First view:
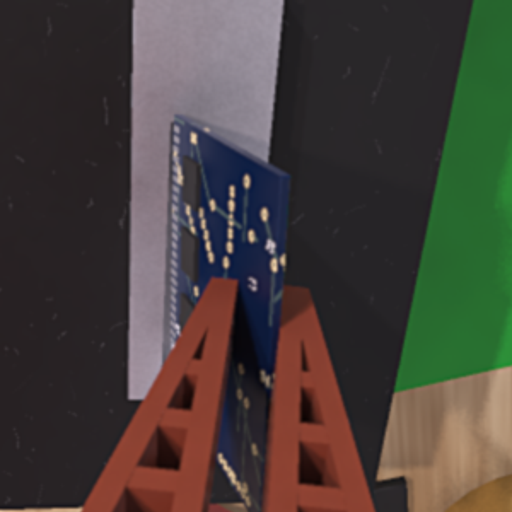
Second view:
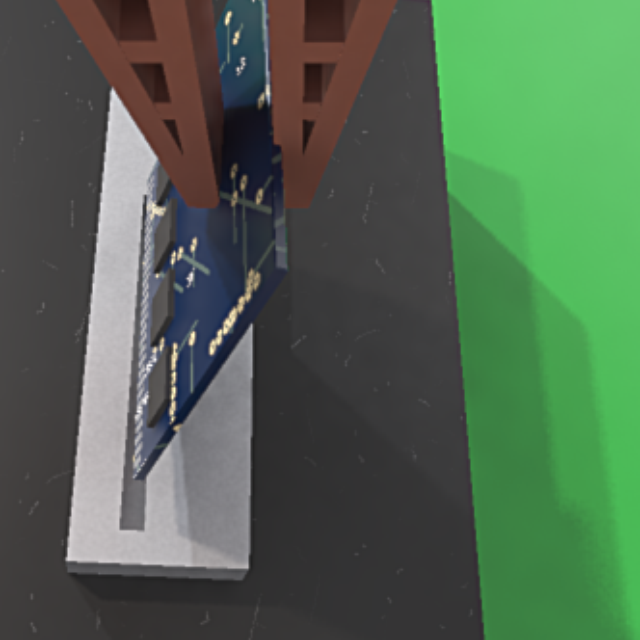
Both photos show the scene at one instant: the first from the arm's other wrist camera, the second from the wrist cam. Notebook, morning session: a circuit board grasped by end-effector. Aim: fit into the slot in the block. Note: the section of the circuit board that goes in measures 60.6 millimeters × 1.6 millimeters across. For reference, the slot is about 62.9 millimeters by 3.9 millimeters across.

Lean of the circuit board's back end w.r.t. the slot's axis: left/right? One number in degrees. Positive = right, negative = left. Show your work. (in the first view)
Leading end at [175, 258]
50 mm back along its center line: [261, 353]
If it were straight, that would be at [190, 394]
The difference has a component of 74.5 px right
At about 6.17 px/mm, that's 74.5 / 6.17 = 12.1 mm
Its back end leans asin(12.1 / 50) = 14° that way, so its leading end points left
Final answer: 14

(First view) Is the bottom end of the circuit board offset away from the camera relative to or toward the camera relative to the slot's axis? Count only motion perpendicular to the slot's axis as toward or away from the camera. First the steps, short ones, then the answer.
The first view: leading end at [175, 258], slot at [174, 262]
The second view: leading end at [145, 316], slot at [144, 349]
Let g be the gap along the axis, d the offset away from the first view's camera, and s the offset to the right in the first view
s ≈ 0.2 mm
In the first view it looks -0.8 mm out along the axis: 0.44 g + 0.9 d = -0.8
In the second view it looks 5.6 mm out along the axis: 0.43 g - 0.88 d + 0.17 s = 5.6
Solving: g = 5.6 mm, d = -3.6 mm
Final answer: Toward

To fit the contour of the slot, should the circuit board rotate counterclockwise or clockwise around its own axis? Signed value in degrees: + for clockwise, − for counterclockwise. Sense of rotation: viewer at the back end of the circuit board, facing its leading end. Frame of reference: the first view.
0

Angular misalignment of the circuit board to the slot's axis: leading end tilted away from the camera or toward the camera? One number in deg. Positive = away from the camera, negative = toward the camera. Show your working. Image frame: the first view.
Leading end at [175, 258]
50 mm back along its center line: [261, 353]
If it were straight, that would be at [190, 394]
The difference has a component of 25.6 px toward the camera
At about 5.11 px/mm, that's 25.6 / 5.11 = 5.0 mm
Its back end leans asin(5.0 / 50) = 6° that way, so its leading end points away from the camera
Final answer: 6
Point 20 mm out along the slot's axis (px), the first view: [179, 306]
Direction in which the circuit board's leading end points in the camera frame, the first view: [-0.38, -0.37, 0.85]
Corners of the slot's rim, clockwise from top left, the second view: [143, 194], [165, 196], [144, 530], [119, 529]
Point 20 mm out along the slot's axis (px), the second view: [151, 293]
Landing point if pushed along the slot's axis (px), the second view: [143, 331]
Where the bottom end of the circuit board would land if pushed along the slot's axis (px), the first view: [173, 247]

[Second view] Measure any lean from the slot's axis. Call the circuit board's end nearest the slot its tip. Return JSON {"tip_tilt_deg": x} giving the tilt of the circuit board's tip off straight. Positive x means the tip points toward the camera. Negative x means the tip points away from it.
{"tip_tilt_deg": 9}

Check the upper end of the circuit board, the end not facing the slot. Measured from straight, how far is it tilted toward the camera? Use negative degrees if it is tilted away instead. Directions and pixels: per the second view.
-9°
